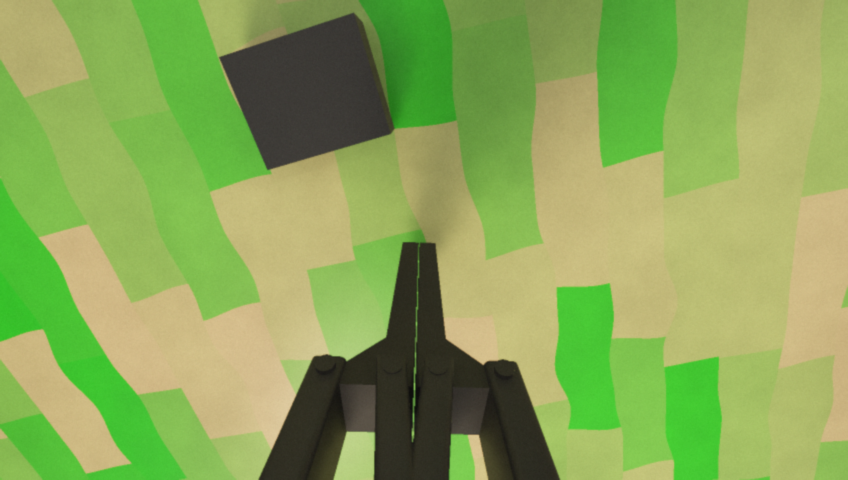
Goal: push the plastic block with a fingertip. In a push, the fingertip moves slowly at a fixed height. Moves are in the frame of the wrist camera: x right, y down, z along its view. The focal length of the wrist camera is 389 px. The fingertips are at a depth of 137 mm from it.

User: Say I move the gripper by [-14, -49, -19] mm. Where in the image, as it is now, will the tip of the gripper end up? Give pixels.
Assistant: [370, 106]

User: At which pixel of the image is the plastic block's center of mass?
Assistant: [315, 96]

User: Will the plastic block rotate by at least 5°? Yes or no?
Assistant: Yes
